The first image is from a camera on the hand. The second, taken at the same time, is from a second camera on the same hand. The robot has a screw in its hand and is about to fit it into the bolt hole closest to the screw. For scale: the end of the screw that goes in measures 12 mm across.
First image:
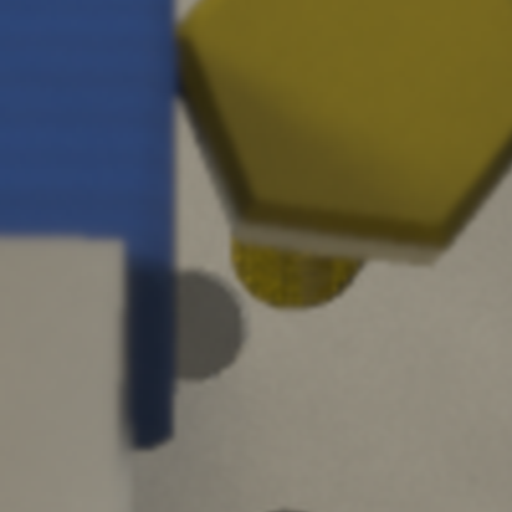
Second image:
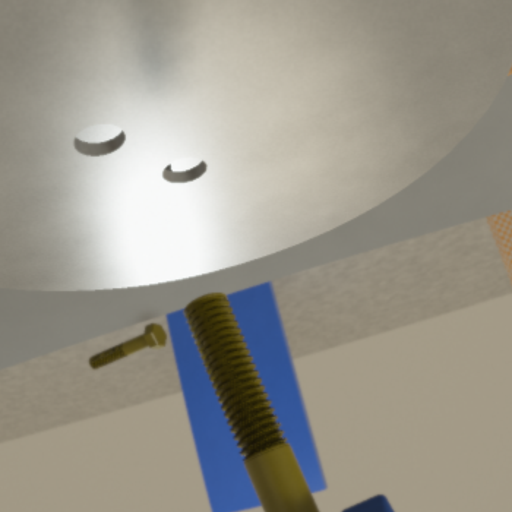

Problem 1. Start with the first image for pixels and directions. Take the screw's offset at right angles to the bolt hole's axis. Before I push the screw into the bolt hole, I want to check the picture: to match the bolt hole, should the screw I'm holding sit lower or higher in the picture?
lower
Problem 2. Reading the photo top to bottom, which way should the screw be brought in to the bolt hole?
Toward the bottom
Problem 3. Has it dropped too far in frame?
No
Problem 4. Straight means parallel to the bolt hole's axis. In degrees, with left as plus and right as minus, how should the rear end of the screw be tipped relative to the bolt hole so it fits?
-9°
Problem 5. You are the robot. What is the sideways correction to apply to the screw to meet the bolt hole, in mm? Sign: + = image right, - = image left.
-3.5 mm
